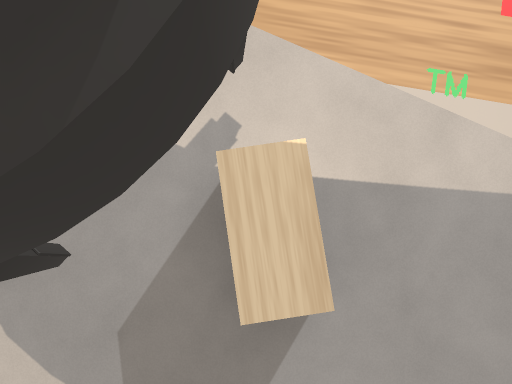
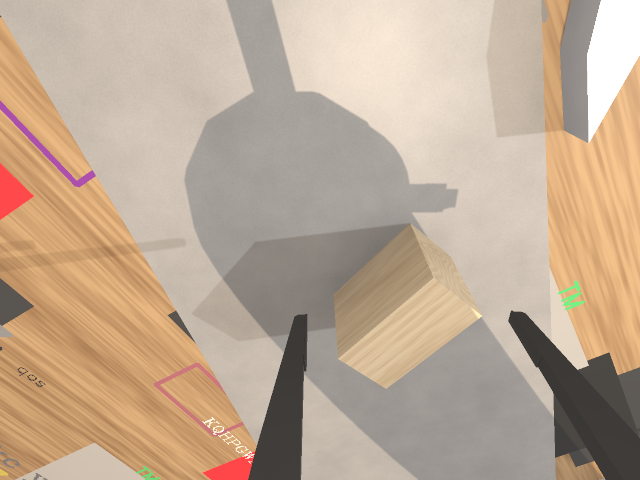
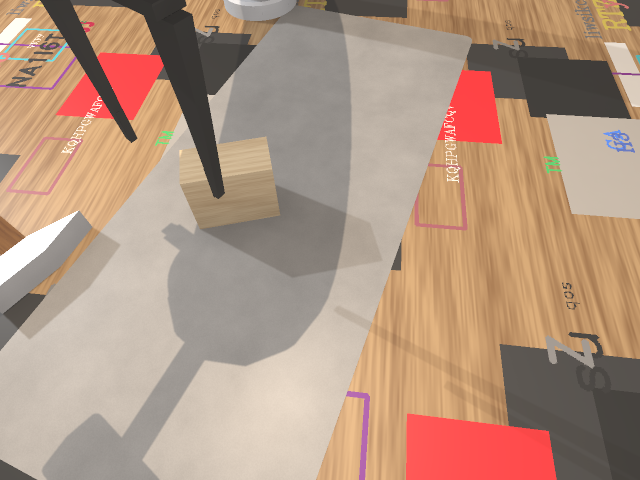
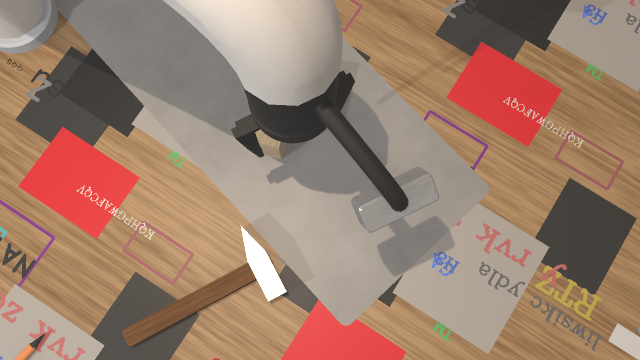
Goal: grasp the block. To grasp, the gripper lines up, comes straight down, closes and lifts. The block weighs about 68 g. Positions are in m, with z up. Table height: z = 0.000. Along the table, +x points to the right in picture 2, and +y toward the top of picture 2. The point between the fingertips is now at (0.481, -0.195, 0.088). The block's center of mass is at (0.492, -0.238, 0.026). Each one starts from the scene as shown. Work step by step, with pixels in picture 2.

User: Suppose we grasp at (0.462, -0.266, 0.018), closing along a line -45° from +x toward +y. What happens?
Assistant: Open fingertips: (295, 298) and (381, 365)
Their height above the table: 0.018 m
Way in: clear.
Between the pads: nothing. They close 0.005 m to the side of it.
Answer: The fingers miss it, and close on air.

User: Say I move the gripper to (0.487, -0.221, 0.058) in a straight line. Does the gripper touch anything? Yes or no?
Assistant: Path of the gripper's tip: (408, 317) to (401, 319)
Height above the table: 0.088 m to 0.058 m
Nothing is in the way.
Answer: No
